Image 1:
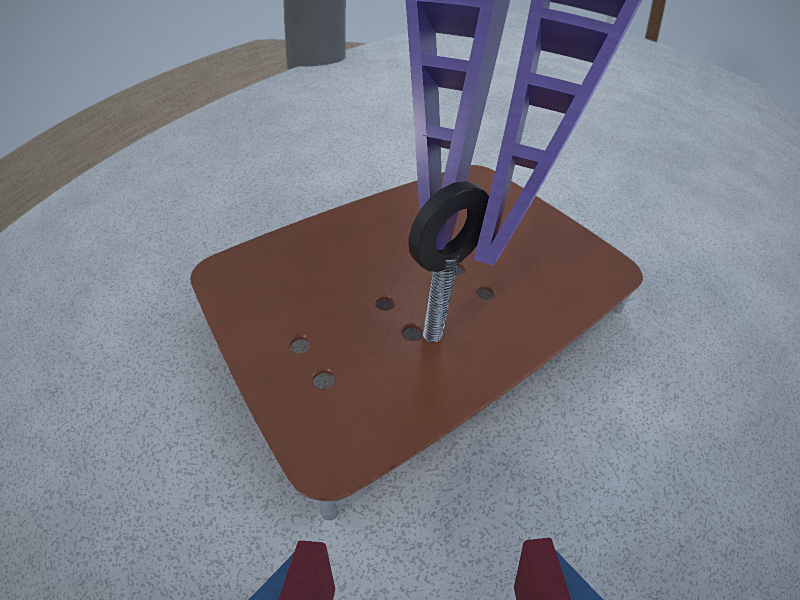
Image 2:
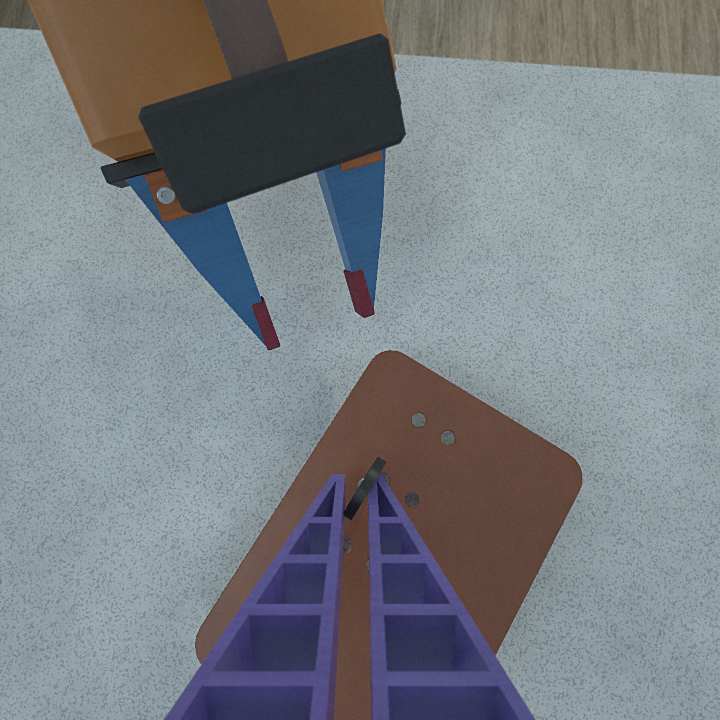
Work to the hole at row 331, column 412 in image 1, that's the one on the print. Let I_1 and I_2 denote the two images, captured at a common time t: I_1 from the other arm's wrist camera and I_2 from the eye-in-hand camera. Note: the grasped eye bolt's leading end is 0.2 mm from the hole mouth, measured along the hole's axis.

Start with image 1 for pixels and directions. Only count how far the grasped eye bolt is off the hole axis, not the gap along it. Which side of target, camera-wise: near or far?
Near.

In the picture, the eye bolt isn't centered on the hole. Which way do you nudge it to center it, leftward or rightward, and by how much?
Leftward, 6.0 mm

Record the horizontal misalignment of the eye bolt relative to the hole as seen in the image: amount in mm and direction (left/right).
6.0 mm right

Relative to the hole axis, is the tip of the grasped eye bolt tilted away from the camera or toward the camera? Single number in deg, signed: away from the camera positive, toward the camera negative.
1

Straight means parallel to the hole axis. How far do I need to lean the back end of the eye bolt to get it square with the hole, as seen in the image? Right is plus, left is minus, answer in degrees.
-2°

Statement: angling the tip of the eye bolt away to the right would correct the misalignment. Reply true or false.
true
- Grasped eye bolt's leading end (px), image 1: (432, 335)
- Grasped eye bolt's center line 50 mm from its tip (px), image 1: (458, 191)
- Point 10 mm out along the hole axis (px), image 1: (414, 308)
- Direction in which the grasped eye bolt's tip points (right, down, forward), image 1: [-0.06, 0.69, 0.72]
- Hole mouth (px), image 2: (382, 480)
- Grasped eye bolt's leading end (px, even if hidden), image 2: (368, 482)
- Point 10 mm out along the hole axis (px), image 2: (383, 481)
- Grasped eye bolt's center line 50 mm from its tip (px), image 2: (363, 489)
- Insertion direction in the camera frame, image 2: [0.00, 0.21, 0.98]
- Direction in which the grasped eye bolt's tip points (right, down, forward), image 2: [0.04, 0.22, 0.98]
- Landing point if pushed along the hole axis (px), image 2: (368, 482)
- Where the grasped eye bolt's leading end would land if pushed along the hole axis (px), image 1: (432, 335)

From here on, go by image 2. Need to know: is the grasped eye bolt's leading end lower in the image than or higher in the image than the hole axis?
Lower

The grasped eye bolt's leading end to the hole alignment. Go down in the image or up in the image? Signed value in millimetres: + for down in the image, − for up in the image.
-0.8
